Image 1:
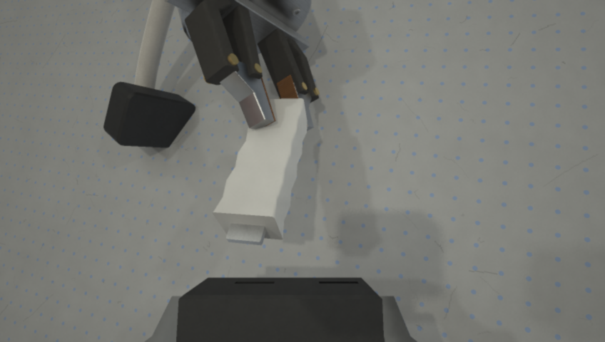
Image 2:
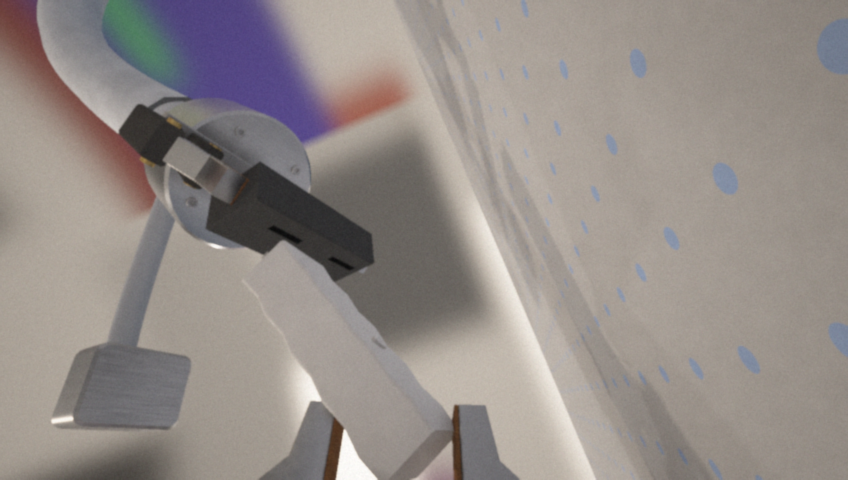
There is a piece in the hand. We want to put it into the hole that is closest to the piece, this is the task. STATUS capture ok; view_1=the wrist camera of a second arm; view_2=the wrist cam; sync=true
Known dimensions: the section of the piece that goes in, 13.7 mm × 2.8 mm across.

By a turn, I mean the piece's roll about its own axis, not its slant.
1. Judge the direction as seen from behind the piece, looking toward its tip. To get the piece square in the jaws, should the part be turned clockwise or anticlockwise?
Clockwise
